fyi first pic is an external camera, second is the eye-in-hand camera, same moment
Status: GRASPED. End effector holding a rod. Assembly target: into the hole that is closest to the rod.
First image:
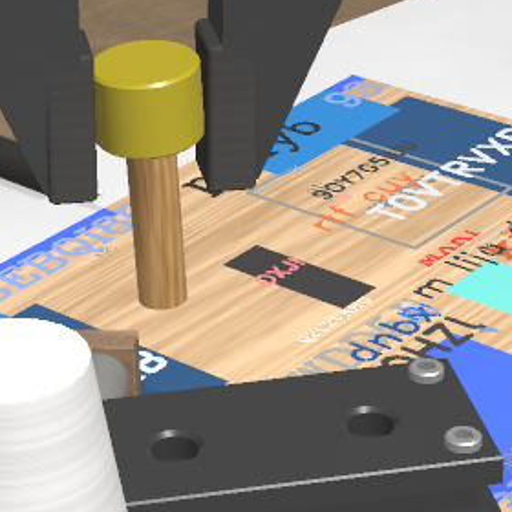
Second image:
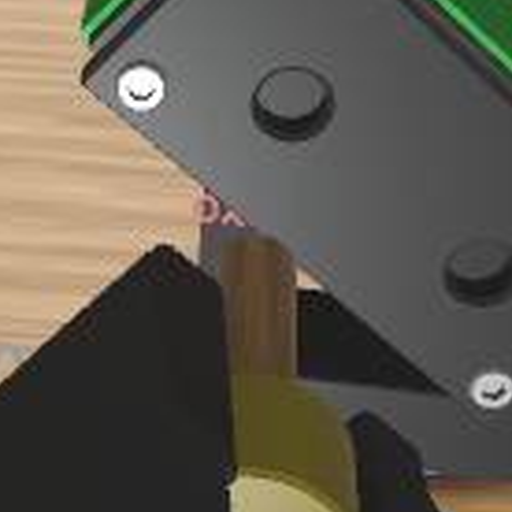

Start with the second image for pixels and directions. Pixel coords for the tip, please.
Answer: (256, 268)
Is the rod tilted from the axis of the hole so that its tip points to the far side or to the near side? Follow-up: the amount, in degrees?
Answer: far side, 1°
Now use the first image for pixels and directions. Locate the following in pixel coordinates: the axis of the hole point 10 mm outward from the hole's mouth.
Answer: (172, 396)
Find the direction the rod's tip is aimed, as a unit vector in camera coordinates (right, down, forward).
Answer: [0.10, 0.83, 0.55]
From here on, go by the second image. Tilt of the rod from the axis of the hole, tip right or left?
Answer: right
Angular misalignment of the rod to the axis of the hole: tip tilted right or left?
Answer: right
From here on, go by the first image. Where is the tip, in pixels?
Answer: (162, 297)
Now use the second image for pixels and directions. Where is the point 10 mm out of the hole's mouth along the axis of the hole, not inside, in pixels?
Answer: (296, 142)
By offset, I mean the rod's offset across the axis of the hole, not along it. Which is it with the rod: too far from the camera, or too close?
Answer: Too far from the camera, 2 mm.
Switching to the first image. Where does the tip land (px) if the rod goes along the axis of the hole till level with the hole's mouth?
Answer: (170, 464)
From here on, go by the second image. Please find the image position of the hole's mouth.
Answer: (292, 105)
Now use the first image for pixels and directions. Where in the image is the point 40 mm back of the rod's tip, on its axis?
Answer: (144, 72)
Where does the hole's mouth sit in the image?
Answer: (174, 445)
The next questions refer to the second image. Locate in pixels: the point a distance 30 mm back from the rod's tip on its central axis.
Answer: (249, 459)
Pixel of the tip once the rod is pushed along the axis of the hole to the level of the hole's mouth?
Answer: (249, 126)
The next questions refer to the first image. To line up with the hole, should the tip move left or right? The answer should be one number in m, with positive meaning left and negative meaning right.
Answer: -0.001
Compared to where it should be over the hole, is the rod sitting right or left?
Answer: left
